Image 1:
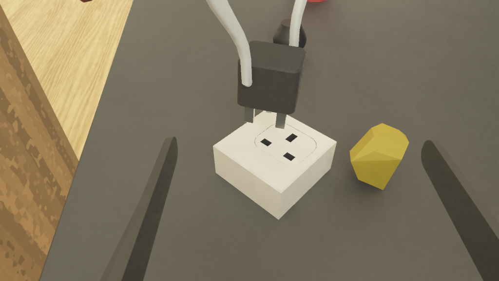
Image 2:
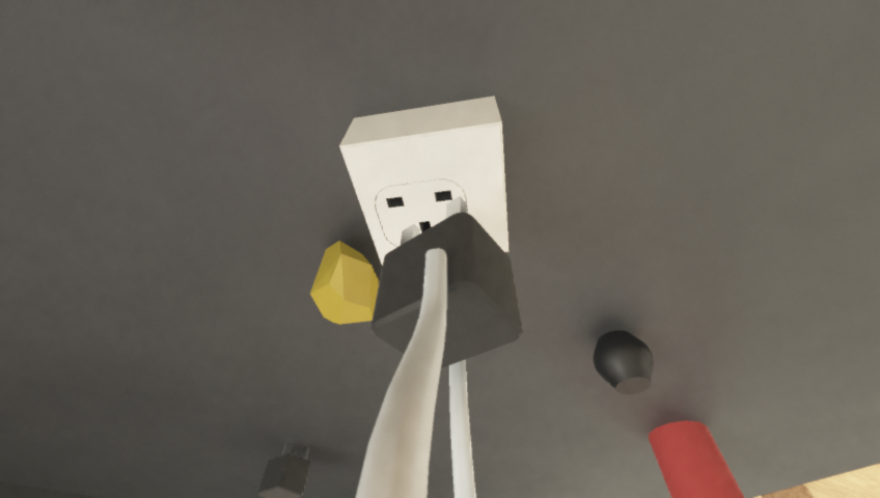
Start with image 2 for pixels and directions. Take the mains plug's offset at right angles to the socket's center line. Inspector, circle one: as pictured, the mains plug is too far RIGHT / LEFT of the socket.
Right
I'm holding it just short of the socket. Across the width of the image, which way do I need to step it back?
To the left.
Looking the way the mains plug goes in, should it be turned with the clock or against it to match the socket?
With it
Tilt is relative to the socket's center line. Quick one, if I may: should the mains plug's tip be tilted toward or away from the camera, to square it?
Away
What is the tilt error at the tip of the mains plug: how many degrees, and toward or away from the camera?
3° toward the camera
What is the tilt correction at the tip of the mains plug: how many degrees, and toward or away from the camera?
3° away from the camera
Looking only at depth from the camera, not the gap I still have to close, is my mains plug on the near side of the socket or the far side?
It's on the near side.
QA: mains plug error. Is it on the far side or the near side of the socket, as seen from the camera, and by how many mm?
Near side, 9.6 mm
